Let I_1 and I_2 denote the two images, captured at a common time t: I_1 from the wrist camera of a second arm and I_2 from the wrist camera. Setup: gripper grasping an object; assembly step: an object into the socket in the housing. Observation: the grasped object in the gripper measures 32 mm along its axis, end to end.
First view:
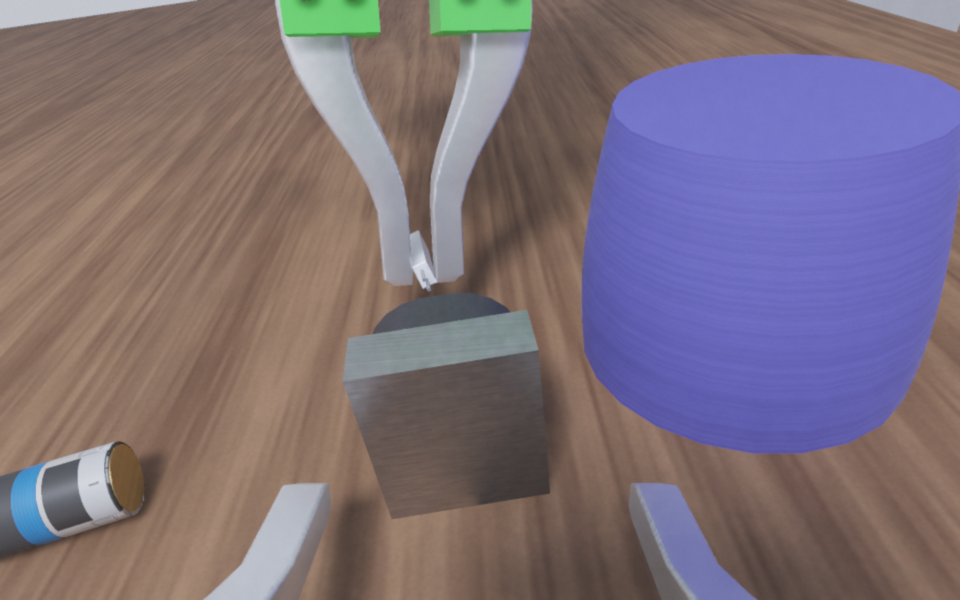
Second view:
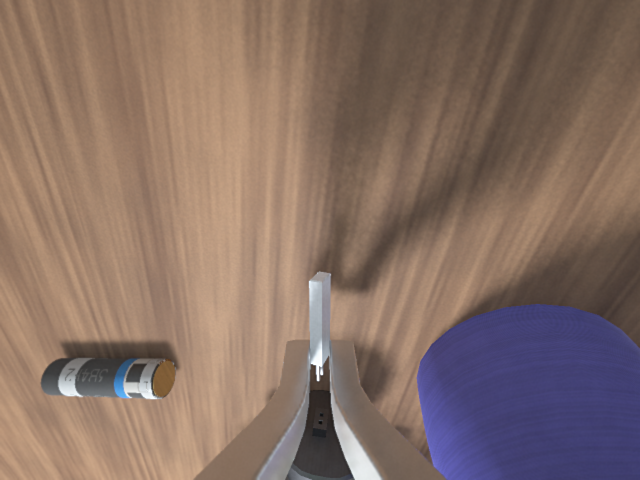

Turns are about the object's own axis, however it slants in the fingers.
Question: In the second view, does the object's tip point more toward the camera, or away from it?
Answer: away
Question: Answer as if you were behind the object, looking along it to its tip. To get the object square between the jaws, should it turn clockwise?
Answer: no
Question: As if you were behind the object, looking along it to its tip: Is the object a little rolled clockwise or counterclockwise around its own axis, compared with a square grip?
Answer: clockwise
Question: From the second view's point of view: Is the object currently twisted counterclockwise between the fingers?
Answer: no
